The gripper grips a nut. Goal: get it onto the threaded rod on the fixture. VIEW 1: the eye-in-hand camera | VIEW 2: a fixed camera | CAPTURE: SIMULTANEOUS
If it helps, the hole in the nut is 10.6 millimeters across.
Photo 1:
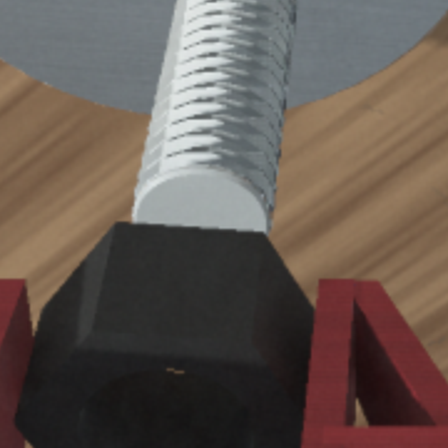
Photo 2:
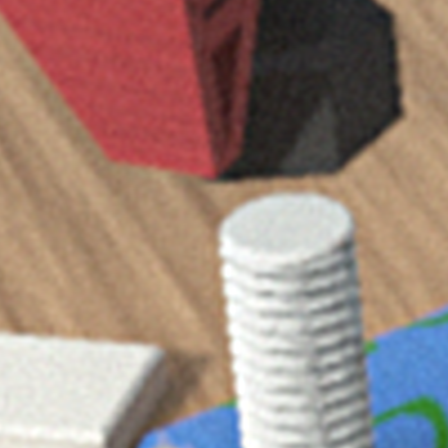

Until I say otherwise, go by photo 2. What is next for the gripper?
It's lined up and straight, so slide it straight on.

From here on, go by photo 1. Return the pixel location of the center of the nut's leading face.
(185, 314)

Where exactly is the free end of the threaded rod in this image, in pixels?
(201, 223)

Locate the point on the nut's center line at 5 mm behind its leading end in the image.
(175, 381)

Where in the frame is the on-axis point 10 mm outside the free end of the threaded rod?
(180, 346)

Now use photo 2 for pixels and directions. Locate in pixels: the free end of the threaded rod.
(287, 224)

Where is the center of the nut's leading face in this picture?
(276, 129)

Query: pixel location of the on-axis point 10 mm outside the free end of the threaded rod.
(274, 100)

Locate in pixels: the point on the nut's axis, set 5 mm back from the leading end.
(269, 66)

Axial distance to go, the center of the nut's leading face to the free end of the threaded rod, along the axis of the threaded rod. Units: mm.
7.7 mm

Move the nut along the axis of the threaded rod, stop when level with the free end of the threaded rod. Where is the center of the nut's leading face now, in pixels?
(285, 223)

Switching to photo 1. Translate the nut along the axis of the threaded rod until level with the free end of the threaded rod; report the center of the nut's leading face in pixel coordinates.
(201, 222)

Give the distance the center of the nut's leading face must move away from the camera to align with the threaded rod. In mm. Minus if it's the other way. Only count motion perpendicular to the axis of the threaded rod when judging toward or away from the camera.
0.1

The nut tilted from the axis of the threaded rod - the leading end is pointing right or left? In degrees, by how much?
0.2 degrees left
